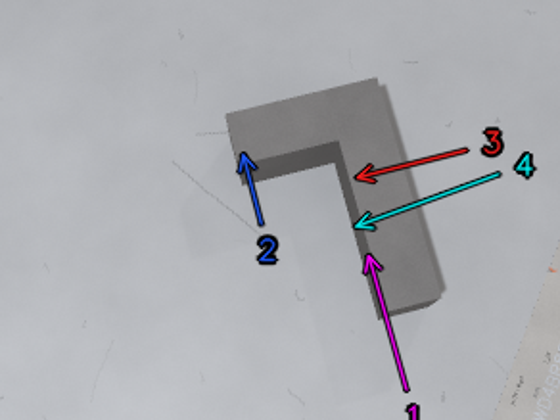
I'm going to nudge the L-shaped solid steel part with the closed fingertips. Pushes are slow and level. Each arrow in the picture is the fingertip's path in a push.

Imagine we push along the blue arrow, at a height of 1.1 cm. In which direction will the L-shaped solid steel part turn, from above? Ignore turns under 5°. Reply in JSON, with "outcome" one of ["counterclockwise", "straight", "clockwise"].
{"outcome": "clockwise"}
